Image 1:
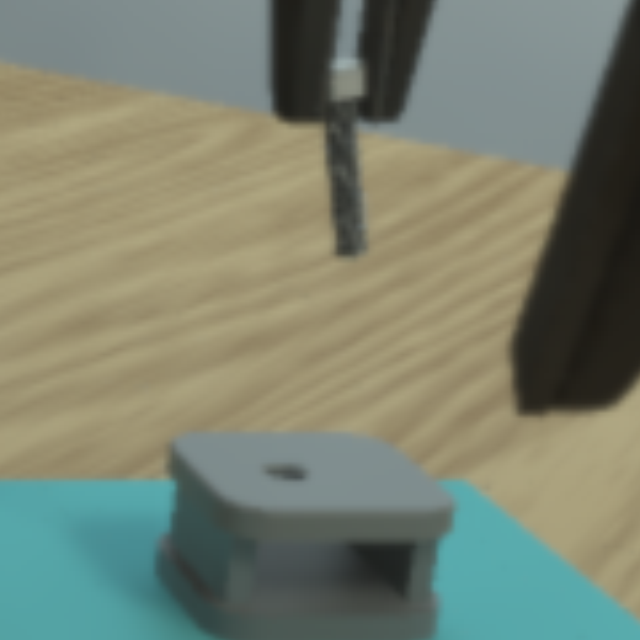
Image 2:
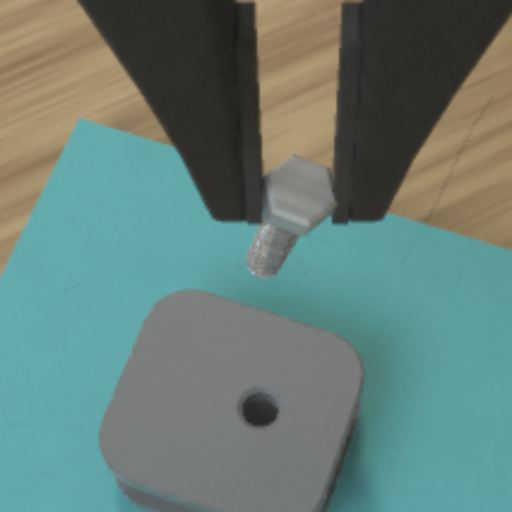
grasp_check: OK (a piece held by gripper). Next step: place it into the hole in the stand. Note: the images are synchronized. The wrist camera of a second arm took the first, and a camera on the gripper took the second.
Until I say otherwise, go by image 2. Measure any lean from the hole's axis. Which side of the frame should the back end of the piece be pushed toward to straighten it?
Left

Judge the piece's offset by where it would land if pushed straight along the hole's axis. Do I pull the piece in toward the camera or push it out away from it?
Pull it in toward the camera, 7 mm.

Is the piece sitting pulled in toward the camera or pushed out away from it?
Pushed out away from the camera, 7 mm.

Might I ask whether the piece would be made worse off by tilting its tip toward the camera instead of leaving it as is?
No

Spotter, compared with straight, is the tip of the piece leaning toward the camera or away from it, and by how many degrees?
Away from the camera, 8°

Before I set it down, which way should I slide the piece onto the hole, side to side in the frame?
Left

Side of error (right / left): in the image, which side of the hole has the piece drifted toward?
Right

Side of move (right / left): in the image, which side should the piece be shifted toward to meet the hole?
Left
